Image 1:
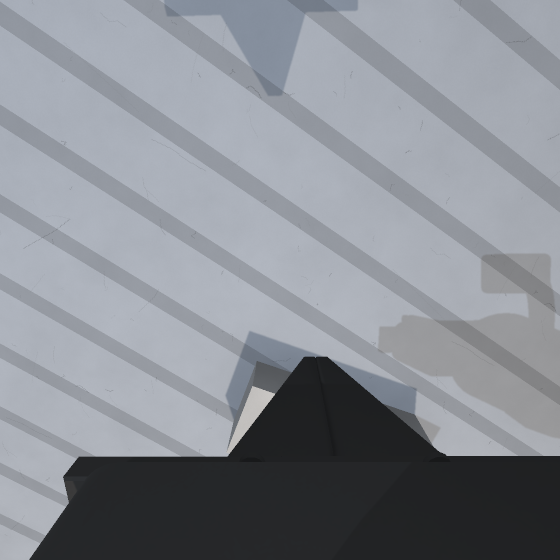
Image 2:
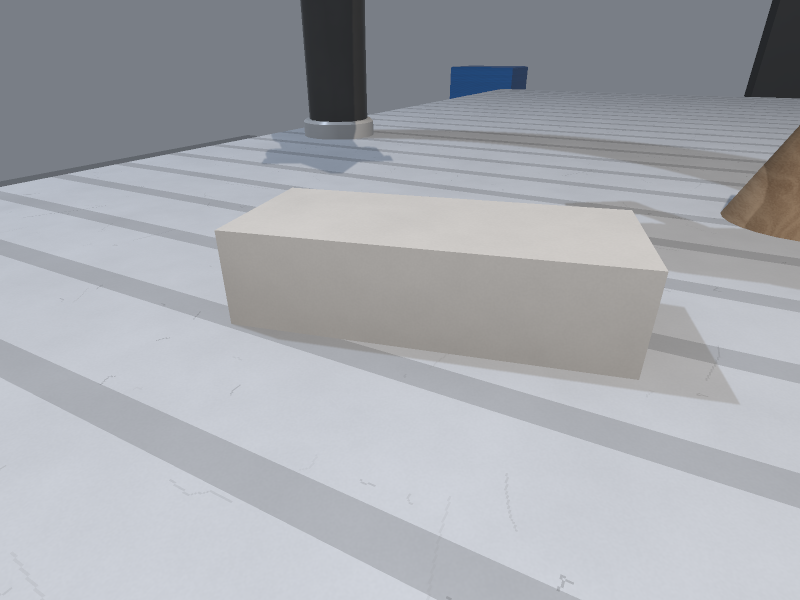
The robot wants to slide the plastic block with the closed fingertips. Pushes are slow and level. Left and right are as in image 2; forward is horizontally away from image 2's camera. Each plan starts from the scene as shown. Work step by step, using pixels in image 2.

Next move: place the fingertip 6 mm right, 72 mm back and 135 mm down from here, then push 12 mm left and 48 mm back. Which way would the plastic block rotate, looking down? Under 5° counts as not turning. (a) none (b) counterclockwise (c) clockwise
Center of mass: (434, 266)
Path: (366, 230) to (330, 266)
Looking along the push, its line passes 46 mm right of the center of mass.
Pushing on the right turns it counterclockwise.
Answer: b

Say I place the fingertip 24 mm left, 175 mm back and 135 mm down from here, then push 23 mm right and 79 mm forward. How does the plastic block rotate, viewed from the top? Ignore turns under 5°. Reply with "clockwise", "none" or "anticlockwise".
Center of mass: (434, 266)
Path: (256, 333) to (348, 248)
Looking along the push, its line passes 47 mm left of the center of mass.
Pushing on the left turns it clockwise.
Answer: clockwise

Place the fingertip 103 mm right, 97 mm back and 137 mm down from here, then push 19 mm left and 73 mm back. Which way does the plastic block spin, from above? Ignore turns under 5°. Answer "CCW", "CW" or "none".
Center of mass: (434, 266)
Path: (565, 252) to (575, 330)
Looking along the push, its line passes 54 mm left of the center of mass.
Pushing on the left turns it clockwise.
Answer: CW

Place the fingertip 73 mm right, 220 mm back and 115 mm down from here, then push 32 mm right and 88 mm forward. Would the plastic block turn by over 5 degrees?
Center of mass: (434, 266)
Path: (614, 357) to (607, 232)
Looking along the push, its line passes 63 mm right of the center of mass.
Pushing on the right turns it counterclockwise.
Answer: Yes
